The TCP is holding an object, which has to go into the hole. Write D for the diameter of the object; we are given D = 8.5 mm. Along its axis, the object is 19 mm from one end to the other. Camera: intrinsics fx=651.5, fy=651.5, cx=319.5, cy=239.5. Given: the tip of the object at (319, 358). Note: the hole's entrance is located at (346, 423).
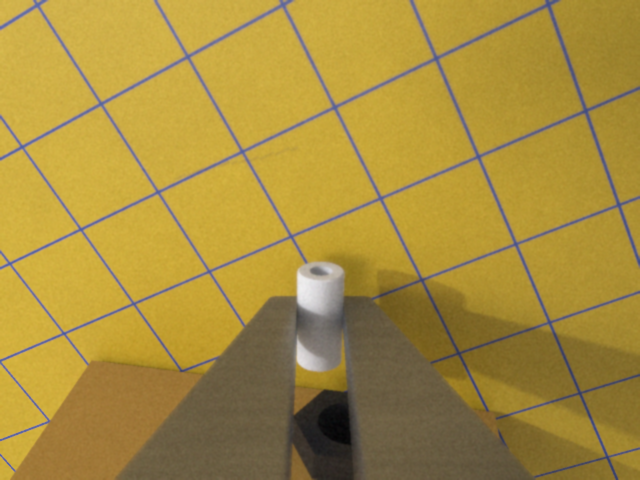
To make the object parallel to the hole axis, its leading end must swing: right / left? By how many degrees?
Left, 4°
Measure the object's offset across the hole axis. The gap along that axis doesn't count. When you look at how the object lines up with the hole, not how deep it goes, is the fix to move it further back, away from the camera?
No
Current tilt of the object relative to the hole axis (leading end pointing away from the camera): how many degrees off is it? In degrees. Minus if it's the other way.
-4
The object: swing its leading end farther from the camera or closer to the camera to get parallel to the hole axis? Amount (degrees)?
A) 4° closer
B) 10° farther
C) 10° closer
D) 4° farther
D
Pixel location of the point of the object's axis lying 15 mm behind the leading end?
(320, 288)
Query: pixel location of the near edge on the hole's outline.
(345, 444)
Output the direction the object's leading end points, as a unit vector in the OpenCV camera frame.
[-0.02, 0.93, 0.38]
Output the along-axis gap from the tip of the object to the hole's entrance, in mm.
10.4 mm
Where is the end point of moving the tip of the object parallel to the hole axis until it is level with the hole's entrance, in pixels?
(315, 401)
